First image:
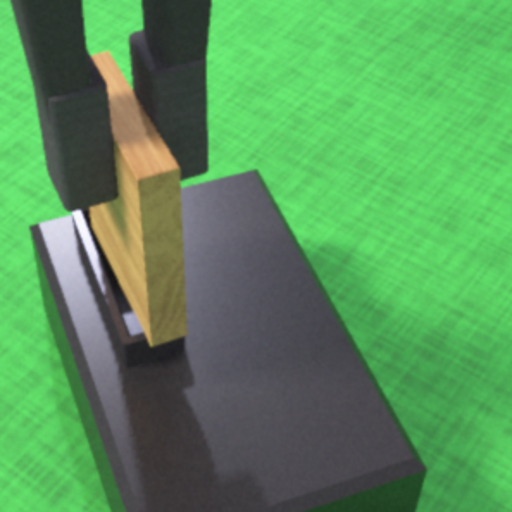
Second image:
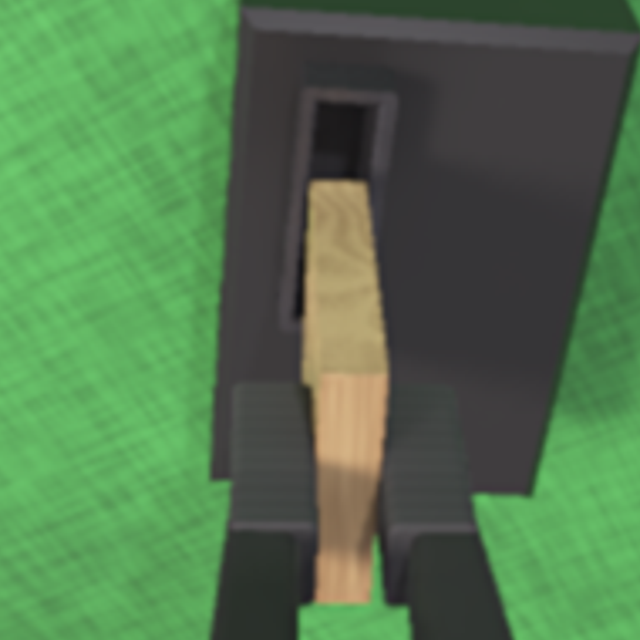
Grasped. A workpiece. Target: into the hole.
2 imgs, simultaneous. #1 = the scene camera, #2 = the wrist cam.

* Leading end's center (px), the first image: x=137, y=278
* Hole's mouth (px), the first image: x=124, y=263
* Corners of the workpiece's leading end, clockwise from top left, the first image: x=92, y=226, x=125, y=217, x=187, y=335, x=151, y=347
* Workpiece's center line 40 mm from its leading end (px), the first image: x=122, y=111
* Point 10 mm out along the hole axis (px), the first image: x=121, y=228
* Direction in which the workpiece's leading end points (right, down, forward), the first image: [0.00, 0.71, 0.71]
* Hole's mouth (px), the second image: x=335, y=218
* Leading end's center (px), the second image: x=332, y=289
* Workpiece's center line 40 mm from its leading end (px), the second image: x=347, y=495
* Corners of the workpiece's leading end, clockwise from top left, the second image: x=310, y=181, x=365, y=182, x=352, y=388, x=302, y=387
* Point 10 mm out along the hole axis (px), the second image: x=338, y=261
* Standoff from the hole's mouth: 4.4 mm
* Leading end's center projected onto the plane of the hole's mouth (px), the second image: x=331, y=270
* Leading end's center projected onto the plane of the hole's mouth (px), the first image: x=138, y=293
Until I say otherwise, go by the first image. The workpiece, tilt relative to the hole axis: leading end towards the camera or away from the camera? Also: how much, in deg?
Towards, 1.7°
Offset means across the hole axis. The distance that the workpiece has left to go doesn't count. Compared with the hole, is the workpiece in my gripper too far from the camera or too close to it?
It's too close to the camera.
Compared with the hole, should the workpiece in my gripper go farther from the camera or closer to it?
It should go farther from the camera.
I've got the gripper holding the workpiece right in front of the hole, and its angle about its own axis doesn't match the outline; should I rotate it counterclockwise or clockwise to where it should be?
Rotate it 3.1° clockwise.
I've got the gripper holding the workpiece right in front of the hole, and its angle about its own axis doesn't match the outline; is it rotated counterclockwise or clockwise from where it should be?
It's rotated 3.1° counterclockwise from where it should be.
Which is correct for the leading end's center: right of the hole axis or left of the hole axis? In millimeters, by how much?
Right, 2.2 mm
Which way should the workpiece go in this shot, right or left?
It should go left.
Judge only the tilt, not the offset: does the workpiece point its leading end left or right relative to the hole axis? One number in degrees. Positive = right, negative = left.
0.4
